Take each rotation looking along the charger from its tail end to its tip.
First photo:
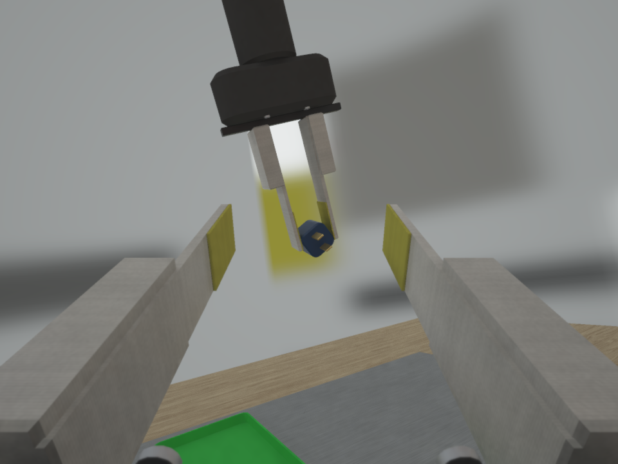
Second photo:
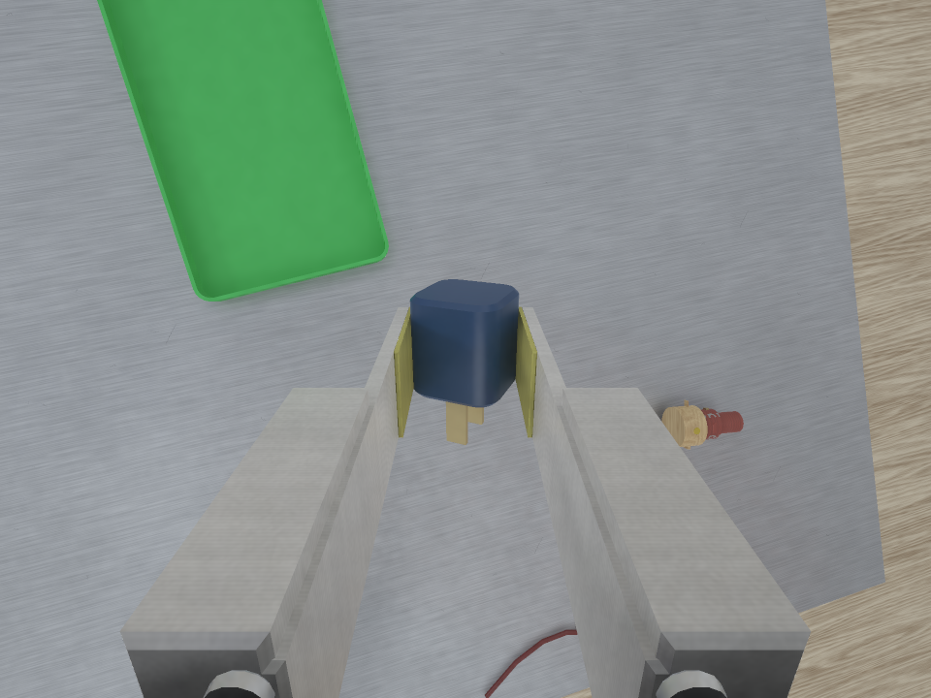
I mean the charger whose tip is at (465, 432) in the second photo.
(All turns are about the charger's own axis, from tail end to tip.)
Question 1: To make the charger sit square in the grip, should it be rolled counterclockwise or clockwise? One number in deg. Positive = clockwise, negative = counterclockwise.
-23
